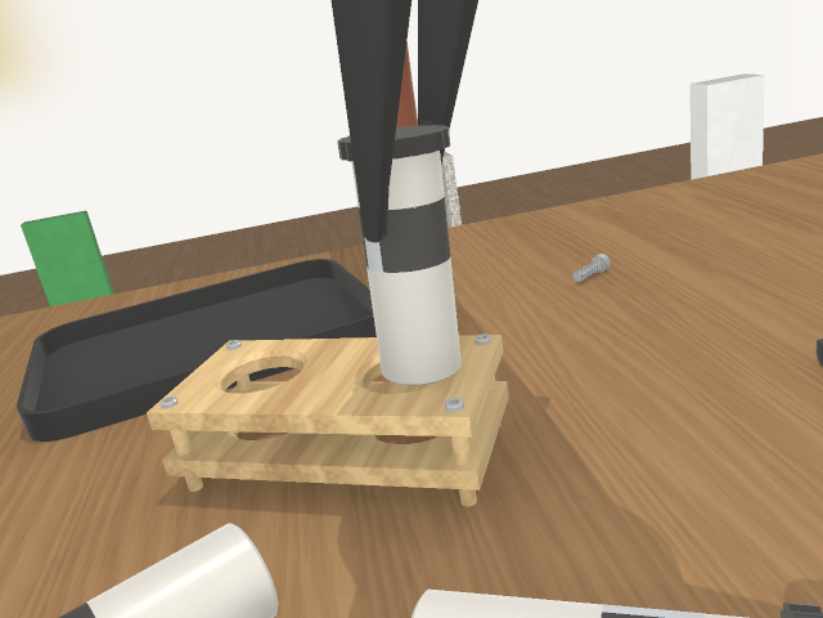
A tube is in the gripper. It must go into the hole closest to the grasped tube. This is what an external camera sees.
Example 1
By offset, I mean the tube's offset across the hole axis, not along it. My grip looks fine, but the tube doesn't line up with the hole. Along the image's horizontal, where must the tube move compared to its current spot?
To the left of it.
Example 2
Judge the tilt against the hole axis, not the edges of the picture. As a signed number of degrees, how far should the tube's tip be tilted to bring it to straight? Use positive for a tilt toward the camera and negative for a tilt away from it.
-2°
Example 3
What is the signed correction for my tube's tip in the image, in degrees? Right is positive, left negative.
2°
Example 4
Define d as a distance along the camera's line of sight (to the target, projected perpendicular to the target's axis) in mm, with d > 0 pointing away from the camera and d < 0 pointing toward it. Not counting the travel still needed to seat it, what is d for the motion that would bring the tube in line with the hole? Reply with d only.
4.2
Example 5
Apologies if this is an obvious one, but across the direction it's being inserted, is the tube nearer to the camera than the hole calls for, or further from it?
nearer
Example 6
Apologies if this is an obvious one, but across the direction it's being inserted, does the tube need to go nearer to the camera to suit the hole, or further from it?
further
